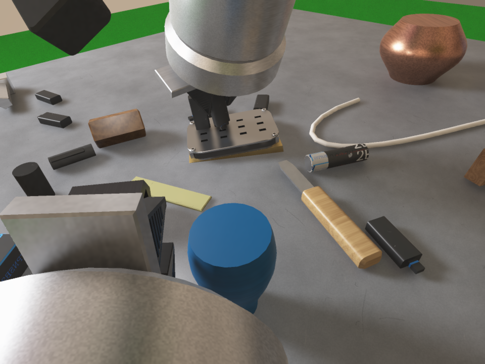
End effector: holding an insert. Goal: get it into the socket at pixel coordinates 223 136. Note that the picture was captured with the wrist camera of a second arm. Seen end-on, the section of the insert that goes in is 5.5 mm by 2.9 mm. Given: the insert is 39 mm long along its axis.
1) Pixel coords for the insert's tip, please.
[223, 128]
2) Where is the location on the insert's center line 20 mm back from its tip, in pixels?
[218, 110]
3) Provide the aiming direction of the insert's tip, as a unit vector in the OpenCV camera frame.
[0.15, 0.64, 0.75]
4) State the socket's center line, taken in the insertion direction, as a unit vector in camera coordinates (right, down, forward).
[0.13, 0.75, 0.65]
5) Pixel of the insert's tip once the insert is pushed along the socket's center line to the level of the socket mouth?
[224, 131]
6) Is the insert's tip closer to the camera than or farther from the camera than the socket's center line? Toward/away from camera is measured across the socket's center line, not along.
Farther
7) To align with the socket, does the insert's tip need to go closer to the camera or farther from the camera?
Closer
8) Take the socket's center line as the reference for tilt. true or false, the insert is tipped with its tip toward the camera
false
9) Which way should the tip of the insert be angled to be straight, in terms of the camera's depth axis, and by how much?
Toward the camera, 8°
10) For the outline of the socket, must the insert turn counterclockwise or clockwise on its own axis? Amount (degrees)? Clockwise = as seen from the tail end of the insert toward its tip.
Can't tell exactly from this view: probably between 57 degrees clockwise and 14 degrees counterclockwise. A closer look or another angle would help.
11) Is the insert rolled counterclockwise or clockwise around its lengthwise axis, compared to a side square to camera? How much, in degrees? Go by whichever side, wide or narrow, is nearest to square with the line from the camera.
Unclear from this view: somewhere between 15 degrees clockwise and 56 degrees counterclockwise. I'd look again from closer, or from another side.
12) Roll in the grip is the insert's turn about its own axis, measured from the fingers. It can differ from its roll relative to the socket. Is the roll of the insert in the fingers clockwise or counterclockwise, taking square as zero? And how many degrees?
Hard to tell from this view: somewhere between 27 degrees clockwise and 43 degrees counterclockwise. I'd look again from closer, or from another side.
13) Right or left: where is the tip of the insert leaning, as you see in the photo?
right
